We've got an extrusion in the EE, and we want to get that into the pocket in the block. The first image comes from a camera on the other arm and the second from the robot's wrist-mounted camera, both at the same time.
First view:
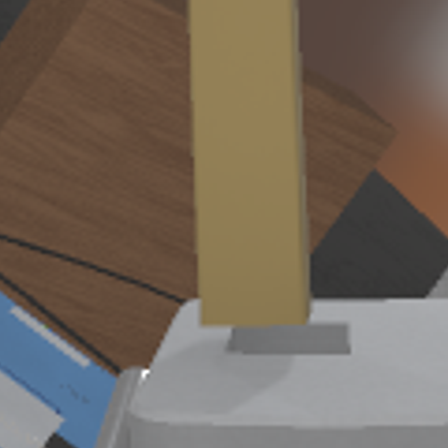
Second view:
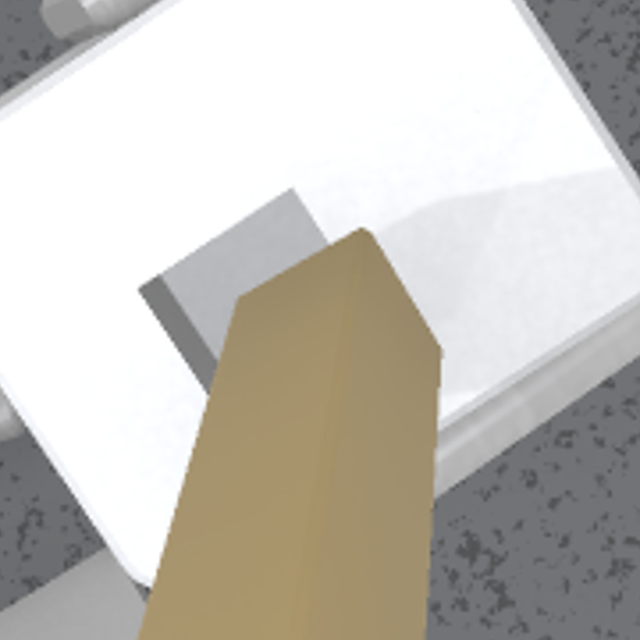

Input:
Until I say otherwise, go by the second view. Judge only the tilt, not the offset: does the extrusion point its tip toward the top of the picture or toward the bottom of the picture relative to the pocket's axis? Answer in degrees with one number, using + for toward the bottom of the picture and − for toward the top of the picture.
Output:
-6
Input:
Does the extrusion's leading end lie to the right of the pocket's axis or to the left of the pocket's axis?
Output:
right
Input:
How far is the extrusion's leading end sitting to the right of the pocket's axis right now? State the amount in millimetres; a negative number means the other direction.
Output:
5
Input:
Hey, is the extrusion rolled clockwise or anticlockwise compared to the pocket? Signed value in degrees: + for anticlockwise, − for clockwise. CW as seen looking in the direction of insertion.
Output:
-2
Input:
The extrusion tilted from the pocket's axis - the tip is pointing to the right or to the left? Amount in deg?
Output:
right, 4°
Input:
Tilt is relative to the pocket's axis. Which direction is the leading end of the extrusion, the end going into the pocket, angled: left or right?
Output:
right
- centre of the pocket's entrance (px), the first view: (289, 337)
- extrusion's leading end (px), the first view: (257, 319)
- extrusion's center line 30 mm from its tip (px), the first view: (245, 19)
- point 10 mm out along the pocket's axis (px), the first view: (289, 243)
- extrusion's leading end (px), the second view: (338, 328)
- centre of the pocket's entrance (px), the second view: (265, 314)
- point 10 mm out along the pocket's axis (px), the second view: (267, 338)
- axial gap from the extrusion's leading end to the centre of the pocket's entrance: 3 mm
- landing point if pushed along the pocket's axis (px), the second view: (337, 321)
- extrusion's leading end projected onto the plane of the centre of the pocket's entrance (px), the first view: (257, 347)
